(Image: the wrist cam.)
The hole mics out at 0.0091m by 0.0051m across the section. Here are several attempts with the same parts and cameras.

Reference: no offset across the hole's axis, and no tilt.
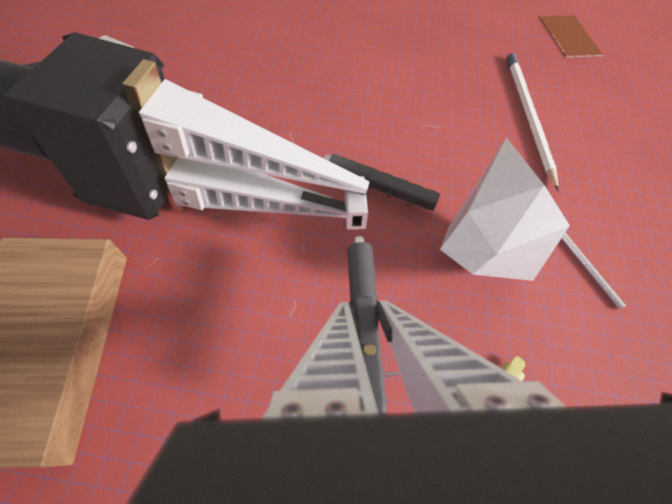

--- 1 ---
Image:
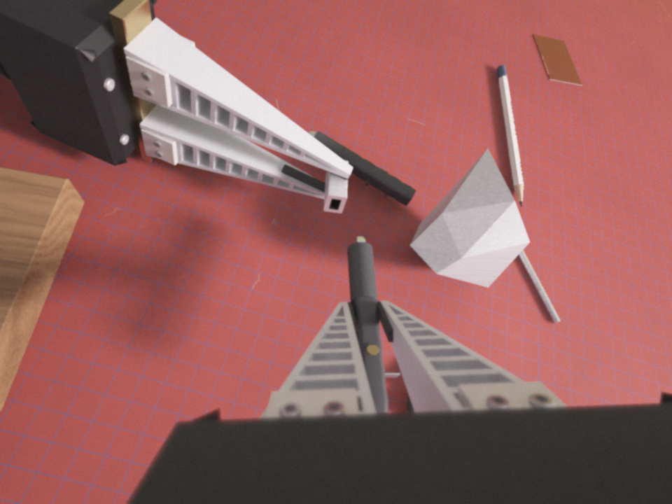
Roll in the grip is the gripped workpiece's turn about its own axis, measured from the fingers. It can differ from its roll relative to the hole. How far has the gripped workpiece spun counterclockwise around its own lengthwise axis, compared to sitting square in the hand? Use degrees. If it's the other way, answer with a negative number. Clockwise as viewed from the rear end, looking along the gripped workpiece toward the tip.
-10

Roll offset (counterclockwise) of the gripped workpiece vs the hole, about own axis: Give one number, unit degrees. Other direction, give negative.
0

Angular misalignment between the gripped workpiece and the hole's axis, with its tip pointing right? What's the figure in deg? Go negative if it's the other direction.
-4
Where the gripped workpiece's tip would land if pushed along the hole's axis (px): (359, 208)

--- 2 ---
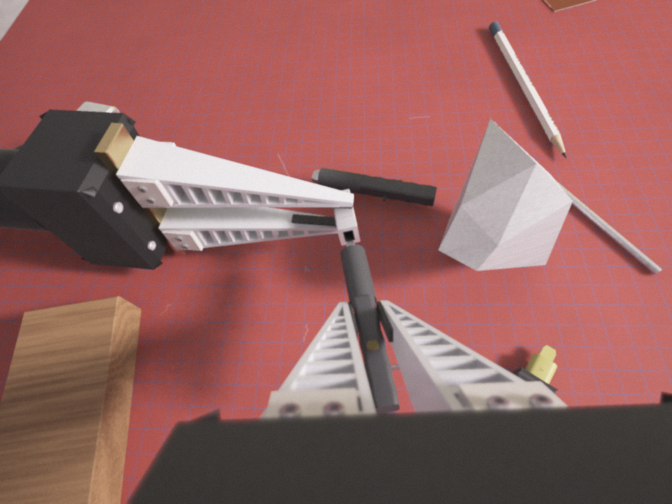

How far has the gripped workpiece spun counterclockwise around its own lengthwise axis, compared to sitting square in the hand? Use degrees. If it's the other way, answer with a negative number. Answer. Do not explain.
10

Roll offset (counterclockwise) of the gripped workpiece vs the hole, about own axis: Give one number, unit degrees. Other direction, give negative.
-1

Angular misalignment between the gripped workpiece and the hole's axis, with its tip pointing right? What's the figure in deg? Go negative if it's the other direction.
-1
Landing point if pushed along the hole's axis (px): (349, 240)

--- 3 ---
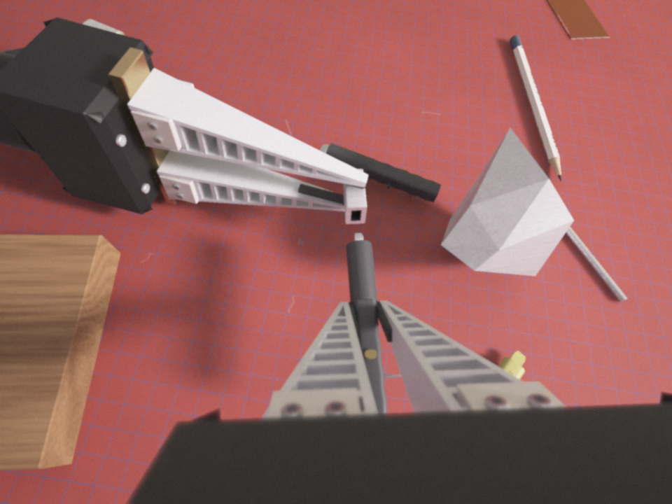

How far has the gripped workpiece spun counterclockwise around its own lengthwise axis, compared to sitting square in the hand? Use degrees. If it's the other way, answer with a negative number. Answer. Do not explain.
0

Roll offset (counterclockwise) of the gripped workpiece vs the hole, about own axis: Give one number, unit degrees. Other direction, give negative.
0

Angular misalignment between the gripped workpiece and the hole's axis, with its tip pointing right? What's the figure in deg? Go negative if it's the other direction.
0
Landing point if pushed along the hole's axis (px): (356, 216)

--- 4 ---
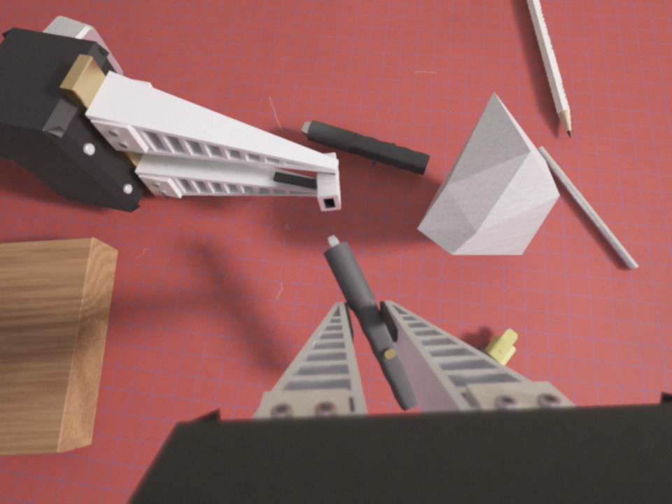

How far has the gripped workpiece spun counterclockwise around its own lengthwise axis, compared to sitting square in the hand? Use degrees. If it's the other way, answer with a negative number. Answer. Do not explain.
-2

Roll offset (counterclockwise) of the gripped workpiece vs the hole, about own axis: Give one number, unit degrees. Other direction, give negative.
-7

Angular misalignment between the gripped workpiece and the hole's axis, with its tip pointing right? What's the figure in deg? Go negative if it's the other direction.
-22
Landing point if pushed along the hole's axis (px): (328, 202)

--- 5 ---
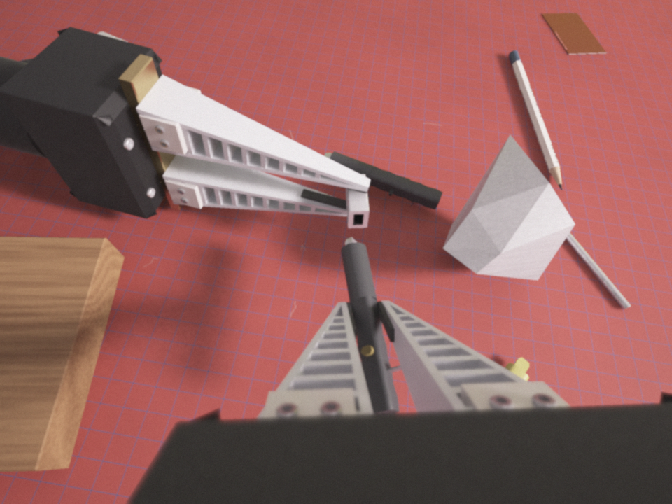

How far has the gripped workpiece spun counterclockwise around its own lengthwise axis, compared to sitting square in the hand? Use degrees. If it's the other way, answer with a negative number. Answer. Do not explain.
30

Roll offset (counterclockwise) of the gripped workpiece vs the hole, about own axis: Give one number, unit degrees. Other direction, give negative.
30

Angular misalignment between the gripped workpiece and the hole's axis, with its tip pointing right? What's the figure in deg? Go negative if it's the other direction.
-6
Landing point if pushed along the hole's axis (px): (350, 223)

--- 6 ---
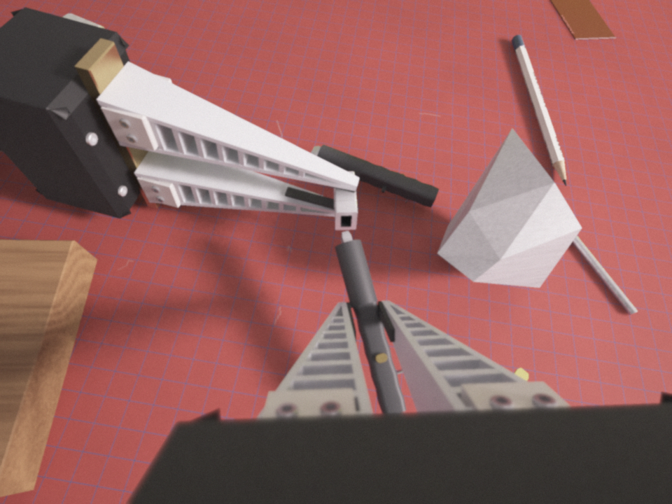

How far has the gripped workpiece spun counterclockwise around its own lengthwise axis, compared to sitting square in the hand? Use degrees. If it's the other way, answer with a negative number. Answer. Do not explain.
-2

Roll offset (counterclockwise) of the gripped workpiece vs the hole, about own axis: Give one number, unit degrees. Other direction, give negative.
0

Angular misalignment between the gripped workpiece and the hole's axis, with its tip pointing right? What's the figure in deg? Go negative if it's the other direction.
-12
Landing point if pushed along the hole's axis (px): (344, 224)
